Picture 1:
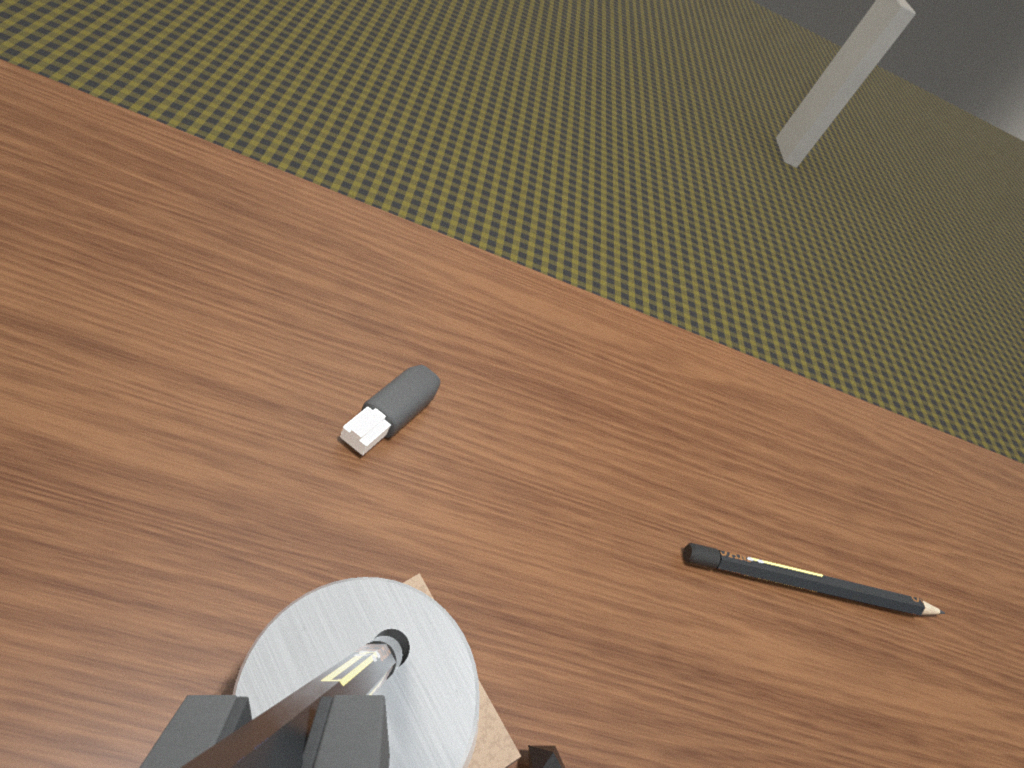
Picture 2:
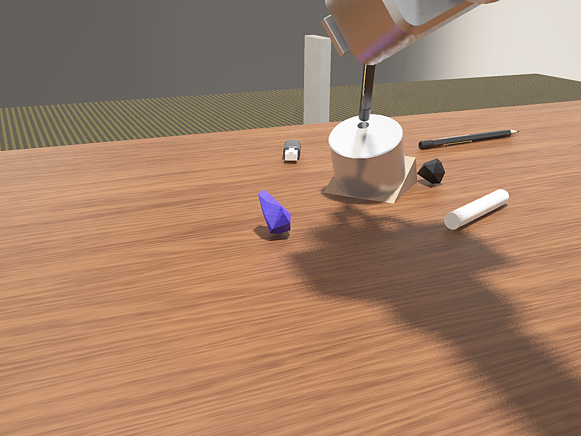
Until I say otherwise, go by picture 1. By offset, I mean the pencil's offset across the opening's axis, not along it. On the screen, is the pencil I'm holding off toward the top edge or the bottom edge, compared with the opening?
bottom
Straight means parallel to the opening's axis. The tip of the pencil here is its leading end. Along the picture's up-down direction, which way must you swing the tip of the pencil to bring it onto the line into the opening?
Downward
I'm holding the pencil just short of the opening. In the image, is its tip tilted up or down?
Up
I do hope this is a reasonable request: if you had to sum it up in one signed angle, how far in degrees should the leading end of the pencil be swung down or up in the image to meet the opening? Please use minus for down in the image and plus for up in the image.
-16°
